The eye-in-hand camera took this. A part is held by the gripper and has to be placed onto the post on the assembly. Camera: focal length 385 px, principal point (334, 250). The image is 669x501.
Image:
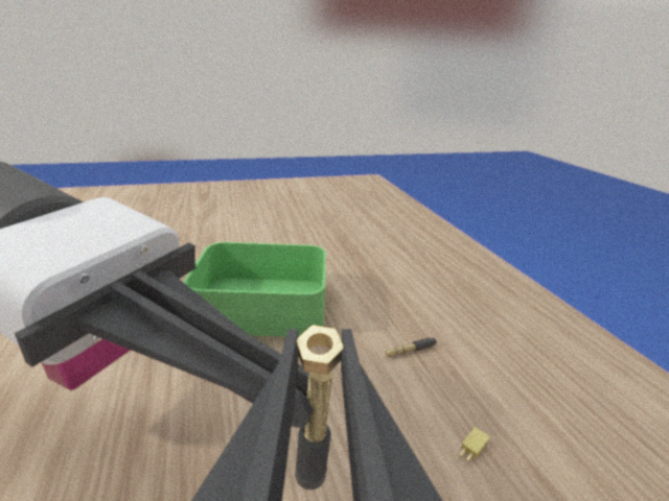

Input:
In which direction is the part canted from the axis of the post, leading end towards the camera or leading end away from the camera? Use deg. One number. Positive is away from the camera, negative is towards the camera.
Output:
+11
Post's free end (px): (321, 373)
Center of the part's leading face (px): (319, 356)
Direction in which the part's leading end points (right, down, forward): [-0.03, 0.77, 0.64]
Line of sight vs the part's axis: 35°
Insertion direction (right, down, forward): [-0.09, 0.87, 0.48]
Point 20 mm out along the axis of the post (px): (325, 336)

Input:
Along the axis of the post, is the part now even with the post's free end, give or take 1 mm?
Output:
No
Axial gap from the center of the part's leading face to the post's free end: 9.1 mm
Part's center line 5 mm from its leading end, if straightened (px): (320, 347)
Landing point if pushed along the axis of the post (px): (318, 372)
